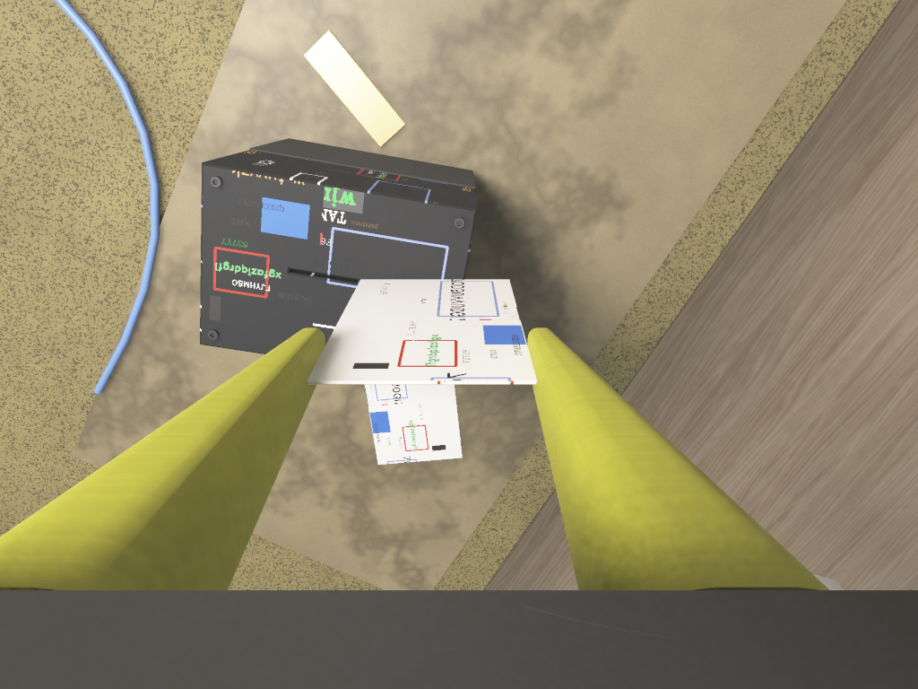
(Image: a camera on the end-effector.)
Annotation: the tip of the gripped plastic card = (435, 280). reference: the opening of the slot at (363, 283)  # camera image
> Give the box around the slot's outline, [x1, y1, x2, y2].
[292, 269, 434, 296]
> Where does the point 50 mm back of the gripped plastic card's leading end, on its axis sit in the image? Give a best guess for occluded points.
(428, 328)
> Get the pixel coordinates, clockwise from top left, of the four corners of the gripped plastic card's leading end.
(364, 279), (505, 279), (505, 281), (364, 281)
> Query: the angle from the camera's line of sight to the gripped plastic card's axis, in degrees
16 degrees
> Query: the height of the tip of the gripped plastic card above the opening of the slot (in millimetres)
1.3 mm
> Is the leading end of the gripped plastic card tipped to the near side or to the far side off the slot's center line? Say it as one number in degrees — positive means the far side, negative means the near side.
0
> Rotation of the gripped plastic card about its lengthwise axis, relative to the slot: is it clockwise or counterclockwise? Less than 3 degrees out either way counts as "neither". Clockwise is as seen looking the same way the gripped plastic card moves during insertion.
counterclockwise
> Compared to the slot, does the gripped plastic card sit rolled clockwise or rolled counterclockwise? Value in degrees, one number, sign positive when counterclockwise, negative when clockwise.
+10
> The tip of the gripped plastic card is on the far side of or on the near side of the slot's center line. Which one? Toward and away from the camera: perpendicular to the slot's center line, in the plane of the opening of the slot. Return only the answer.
near side
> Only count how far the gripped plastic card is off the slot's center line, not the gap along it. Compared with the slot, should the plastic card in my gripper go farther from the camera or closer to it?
It should go farther from the camera.
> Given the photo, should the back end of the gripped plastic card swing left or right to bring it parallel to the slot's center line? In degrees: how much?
0 degrees
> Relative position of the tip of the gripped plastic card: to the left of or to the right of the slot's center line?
right
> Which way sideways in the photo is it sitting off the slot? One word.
right
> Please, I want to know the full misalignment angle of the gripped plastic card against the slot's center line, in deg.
0 degrees
